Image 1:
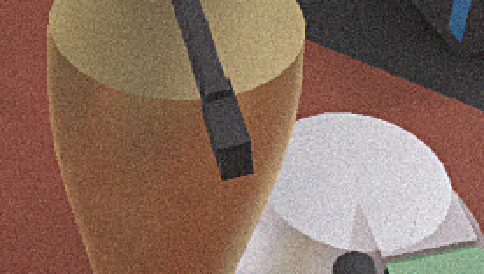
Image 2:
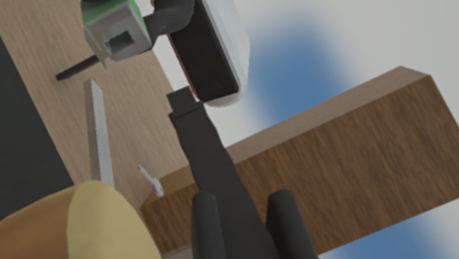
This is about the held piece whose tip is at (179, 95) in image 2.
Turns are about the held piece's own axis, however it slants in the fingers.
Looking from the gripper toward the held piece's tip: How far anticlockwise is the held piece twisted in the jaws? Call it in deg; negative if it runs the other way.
18

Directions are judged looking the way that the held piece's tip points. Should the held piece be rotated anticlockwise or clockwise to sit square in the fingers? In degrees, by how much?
18° clockwise

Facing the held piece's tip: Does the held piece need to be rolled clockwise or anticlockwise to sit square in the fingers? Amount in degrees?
18° anticlockwise
